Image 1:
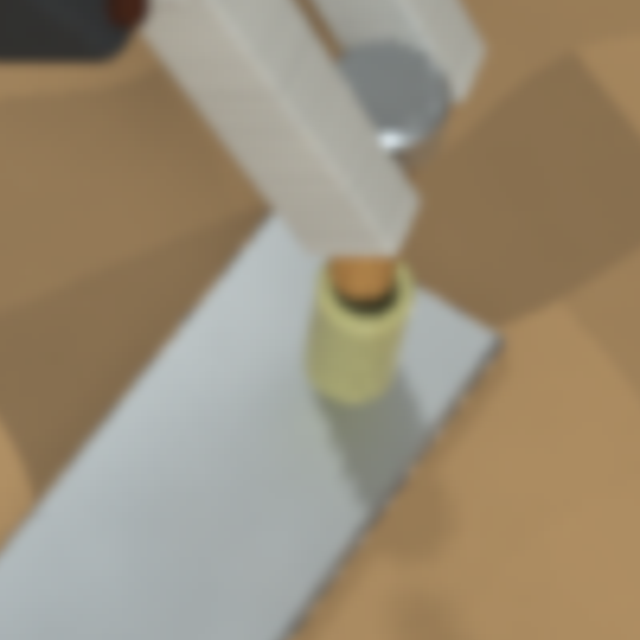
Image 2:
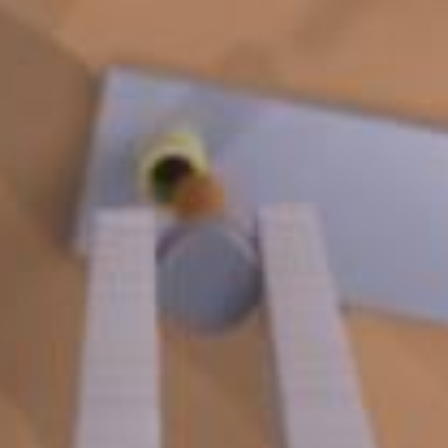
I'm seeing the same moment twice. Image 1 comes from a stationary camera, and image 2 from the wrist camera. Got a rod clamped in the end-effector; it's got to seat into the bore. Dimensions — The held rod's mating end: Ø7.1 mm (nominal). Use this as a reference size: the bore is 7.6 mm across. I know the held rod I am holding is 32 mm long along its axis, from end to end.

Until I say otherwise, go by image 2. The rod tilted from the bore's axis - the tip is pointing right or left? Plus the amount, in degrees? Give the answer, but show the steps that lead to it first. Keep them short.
Tip at (199, 195)
30 mm back along its center line: (207, 276)
If it were straight, that would be at (212, 264)
The difference has a component of 5.6 px left
At about 8.56 px/mm, that's 5.6 / 8.56 = 0.7 mm
Its back end leans asin(0.7 / 30) = 1° that way, so its tip points right
Answer: 1° right
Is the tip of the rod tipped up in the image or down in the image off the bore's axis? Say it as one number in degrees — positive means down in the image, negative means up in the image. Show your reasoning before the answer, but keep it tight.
Tip at (199, 195)
30 mm back along its center line: (207, 276)
If it were straight, that would be at (212, 264)
The difference has a component of 12.3 px down in the image
At about 9.09 px/mm, that's 12.3 / 9.09 = 1.4 mm
Its back end leans asin(1.4 / 30) = 3° that way, so its tip points up in the image
Answer: -3
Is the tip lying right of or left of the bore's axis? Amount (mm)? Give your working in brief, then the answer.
Tip at (199, 195), bore at (173, 180)
Gap along the axis ≈ 8.3 mm
Pushed straight in, it lands at (196, 181)
Its miss has a component of 23.5 px right
Scale that way ≈ 6.65 px/mm
Offset = 23.5 / 6.65 = 3.5 mm
Answer: 3.5 mm right
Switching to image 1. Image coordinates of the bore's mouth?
(365, 286)
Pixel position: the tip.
(361, 271)
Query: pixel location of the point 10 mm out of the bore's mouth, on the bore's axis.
(376, 237)
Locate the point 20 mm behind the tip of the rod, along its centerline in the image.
(377, 160)
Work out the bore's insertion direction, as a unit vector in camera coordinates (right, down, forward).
[-0.03, 0.61, 0.79]
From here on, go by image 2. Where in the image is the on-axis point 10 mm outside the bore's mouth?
(175, 198)
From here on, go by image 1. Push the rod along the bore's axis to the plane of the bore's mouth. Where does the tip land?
(353, 312)
